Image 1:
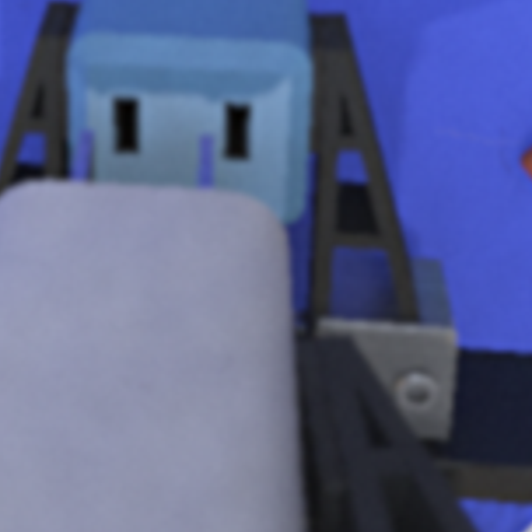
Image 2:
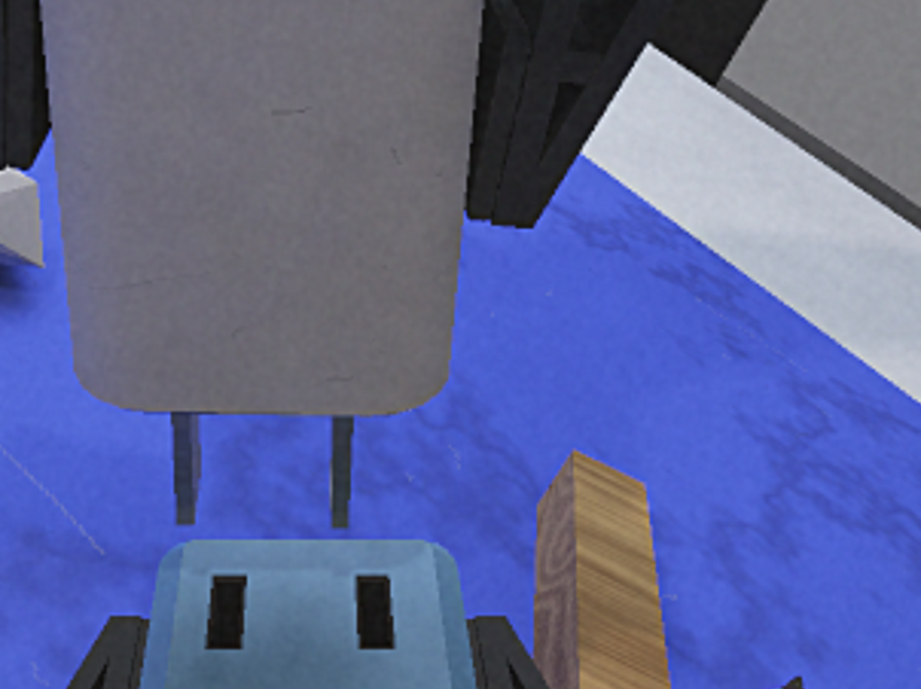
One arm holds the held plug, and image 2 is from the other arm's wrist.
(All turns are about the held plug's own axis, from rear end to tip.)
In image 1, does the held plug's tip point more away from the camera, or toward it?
Away
